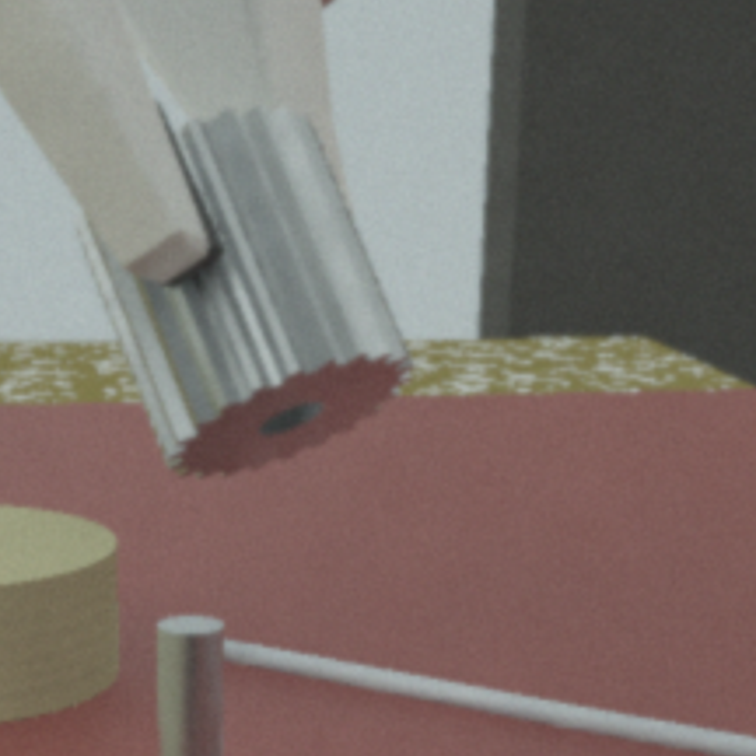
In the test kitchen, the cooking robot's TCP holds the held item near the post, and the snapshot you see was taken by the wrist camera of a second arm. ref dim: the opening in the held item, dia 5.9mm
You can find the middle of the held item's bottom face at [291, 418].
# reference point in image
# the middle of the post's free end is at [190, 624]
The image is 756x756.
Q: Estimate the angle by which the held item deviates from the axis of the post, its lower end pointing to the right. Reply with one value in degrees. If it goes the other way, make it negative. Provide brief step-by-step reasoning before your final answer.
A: Lower end at [291, 418]
10 mm back along its center line: [248, 313]
If it were straight, that would be at [293, 297]
The difference has a component of 44.0 px to the left
At about 11.94 px/mm, that's 44.0 / 11.94 = 3.7 mm
Its top leans asin(3.7 / 10) = 22° that way, so its lower end points to the right
Final answer: +22
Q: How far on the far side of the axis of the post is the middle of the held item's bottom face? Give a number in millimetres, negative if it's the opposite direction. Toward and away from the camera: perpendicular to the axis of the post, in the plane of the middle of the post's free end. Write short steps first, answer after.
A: Lower end at [291, 418], post at [190, 624]
Gap along the axis ≈ 16.7 mm
Pushed straight on, it lands at [288, 611]
Its miss has a component of 14.4 px further from the camera
Scale that way ≈ 3.06 px/mm
Offset = 14.4 / 3.06 = 4.7 mm
Final answer: +4.7
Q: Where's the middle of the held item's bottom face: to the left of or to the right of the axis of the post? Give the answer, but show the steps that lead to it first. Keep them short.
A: Lower end at [291, 418], post at [190, 624]
Gap along the axis ≈ 16.7 mm
Pushed straight on, it lands at [288, 611]
Its miss has a component of 97.4 px to the right
Scale that way ≈ 11.61 px/mm
Offset = 97.4 / 11.61 = 8.4 mm
Final answer: Right
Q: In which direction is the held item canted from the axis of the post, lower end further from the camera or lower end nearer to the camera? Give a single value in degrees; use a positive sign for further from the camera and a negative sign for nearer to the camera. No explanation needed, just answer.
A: -28
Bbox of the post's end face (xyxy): [157, 616, 223, 633]
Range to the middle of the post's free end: 16.9 cm
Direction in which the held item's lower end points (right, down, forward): [0.36, 0.92, -0.13]
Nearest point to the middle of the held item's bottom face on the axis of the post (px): [190, 427]
